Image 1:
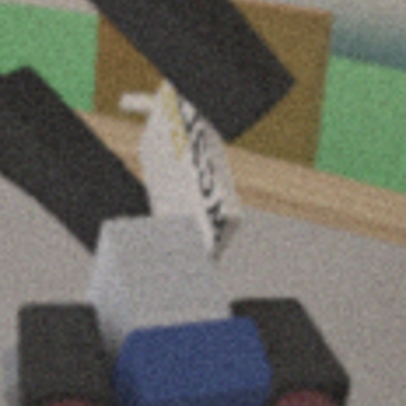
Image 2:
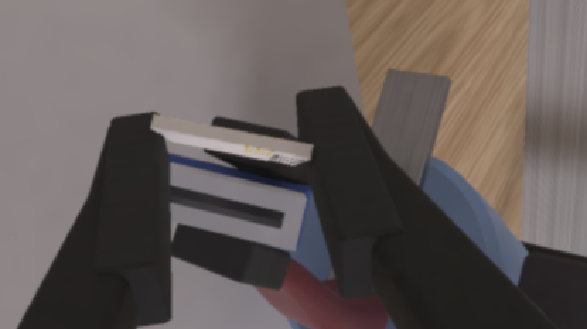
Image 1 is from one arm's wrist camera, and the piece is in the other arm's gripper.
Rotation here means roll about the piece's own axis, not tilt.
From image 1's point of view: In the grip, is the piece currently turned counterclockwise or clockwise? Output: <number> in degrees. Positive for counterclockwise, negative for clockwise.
+19
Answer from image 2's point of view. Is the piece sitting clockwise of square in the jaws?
Yes
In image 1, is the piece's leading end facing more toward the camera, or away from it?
Toward
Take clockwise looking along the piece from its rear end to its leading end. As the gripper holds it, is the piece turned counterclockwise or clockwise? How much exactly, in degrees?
19° clockwise
